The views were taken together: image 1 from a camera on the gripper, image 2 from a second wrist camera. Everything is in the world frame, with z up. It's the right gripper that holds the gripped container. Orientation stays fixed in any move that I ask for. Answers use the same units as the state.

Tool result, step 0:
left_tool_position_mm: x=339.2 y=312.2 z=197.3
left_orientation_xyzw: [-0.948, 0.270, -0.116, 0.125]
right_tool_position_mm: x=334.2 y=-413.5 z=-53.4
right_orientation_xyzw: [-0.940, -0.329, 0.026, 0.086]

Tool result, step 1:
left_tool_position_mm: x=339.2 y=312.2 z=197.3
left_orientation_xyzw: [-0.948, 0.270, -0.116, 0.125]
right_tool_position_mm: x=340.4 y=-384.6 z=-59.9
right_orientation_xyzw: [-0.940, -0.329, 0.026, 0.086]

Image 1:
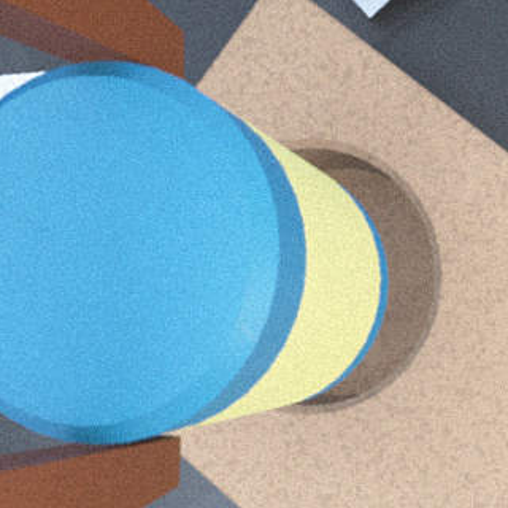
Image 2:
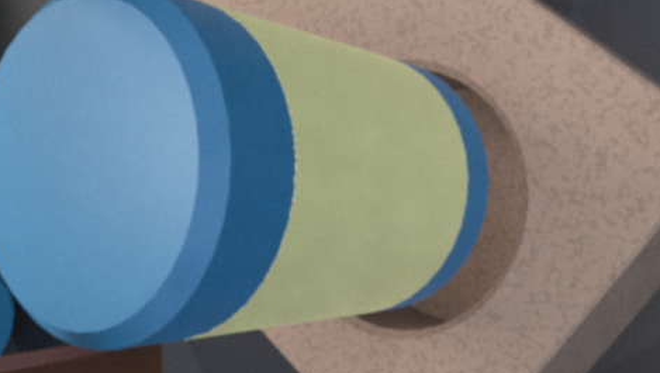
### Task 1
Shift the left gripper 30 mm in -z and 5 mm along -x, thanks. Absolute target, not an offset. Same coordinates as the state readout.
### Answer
x=334.2 y=312.2 z=167.3
